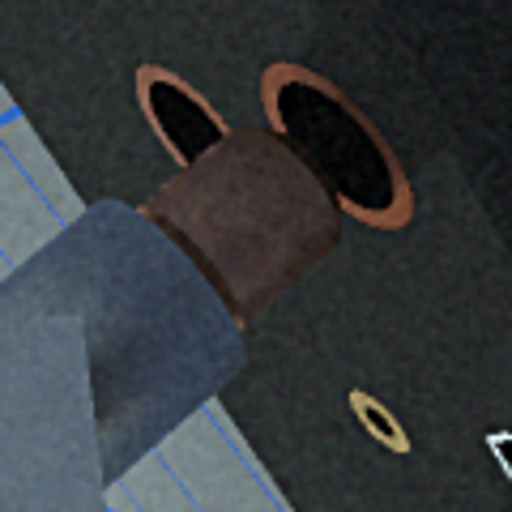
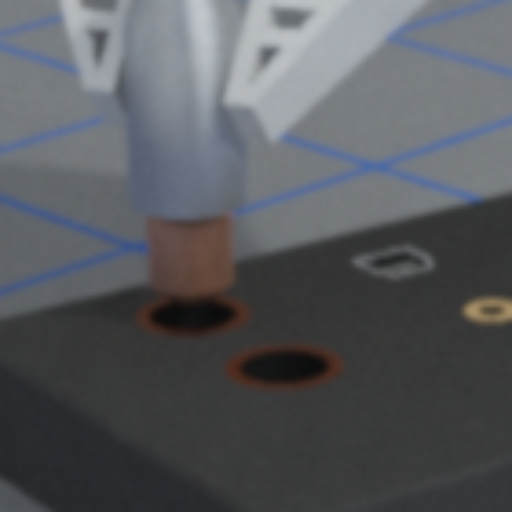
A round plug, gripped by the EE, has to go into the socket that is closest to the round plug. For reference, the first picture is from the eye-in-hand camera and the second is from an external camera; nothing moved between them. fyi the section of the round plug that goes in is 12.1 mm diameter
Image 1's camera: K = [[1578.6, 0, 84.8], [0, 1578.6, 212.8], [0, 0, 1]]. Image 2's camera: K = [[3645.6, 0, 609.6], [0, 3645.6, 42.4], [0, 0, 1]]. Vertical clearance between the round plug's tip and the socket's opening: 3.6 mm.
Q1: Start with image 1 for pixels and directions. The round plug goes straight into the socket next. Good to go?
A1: Yes. It's lined up and straight, so slide it straight in.
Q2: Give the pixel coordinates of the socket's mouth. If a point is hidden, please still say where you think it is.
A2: (334, 146)
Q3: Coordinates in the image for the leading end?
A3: (301, 173)
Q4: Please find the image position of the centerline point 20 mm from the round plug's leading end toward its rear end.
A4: (109, 335)
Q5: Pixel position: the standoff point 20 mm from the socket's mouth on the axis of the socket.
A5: (146, 306)
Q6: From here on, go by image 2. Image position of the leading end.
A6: (192, 292)
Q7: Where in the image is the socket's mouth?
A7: (193, 315)
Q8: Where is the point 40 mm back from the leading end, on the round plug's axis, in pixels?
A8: (182, 23)
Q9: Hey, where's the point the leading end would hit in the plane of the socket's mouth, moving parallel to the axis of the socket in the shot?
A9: (192, 315)
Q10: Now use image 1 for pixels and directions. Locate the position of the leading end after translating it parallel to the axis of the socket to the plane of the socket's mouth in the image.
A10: (333, 145)
